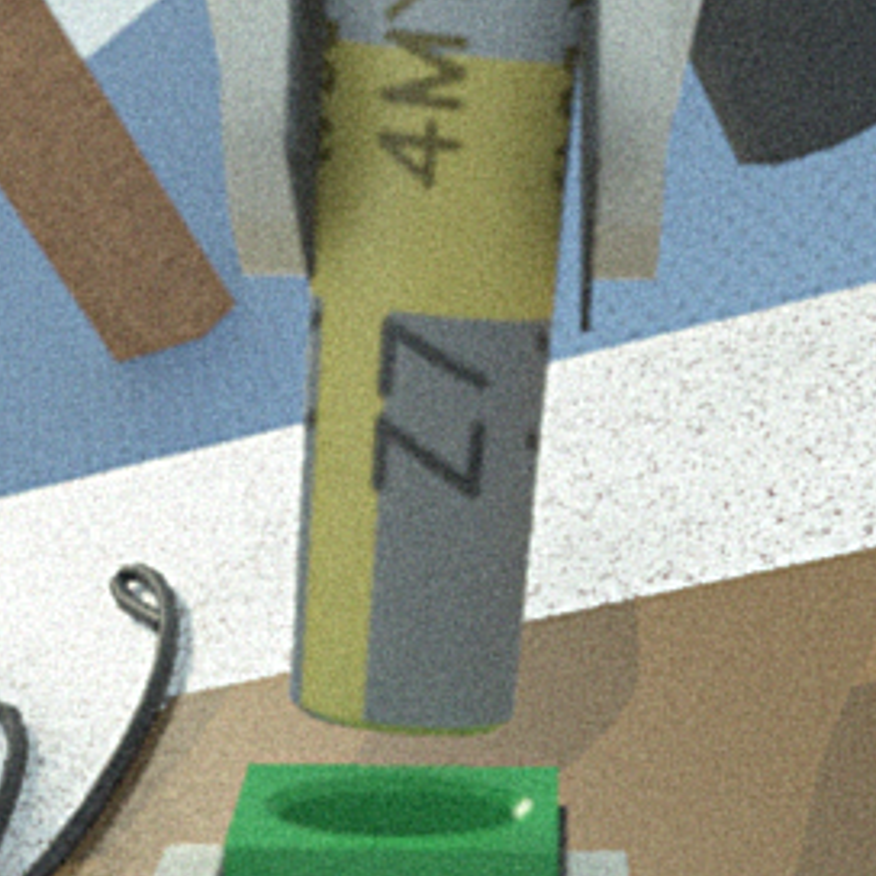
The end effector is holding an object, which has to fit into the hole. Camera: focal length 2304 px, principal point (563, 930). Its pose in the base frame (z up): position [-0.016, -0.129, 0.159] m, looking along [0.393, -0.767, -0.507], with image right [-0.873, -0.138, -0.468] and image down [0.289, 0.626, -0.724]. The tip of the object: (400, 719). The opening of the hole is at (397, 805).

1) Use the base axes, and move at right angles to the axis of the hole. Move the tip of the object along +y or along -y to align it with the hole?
+y
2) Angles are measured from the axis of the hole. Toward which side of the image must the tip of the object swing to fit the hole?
Right
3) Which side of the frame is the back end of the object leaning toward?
Right
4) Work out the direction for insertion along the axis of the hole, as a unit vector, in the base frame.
[0.45, 0.21, -0.87]
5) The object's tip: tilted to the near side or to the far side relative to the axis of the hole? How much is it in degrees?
near side, 1°
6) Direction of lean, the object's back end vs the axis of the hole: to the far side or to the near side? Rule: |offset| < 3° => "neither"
neither
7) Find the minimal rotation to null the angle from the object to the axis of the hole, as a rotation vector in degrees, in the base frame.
[-2, 5, 0]
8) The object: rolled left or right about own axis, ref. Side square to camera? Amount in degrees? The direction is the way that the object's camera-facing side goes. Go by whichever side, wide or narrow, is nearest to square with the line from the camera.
left, 1°
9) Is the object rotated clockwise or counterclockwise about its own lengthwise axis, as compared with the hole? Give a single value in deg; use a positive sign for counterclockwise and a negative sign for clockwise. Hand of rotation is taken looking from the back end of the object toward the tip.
1
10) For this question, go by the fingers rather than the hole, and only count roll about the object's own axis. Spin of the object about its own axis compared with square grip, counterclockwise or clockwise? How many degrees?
counterclockwise, 1°
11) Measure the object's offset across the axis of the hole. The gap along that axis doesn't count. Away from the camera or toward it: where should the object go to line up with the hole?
Toward it
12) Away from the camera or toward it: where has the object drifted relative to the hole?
Away from it
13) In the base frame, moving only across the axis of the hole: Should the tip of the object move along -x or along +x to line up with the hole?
-x
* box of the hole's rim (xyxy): [276, 779, 516, 832]
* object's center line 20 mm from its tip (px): (422, 428)
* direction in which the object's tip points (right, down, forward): [-0.10, 0.90, 0.43]
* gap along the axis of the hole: 4.0 mm
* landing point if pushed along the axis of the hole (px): (401, 774)
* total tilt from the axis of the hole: 5°
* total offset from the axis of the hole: 5.3 mm
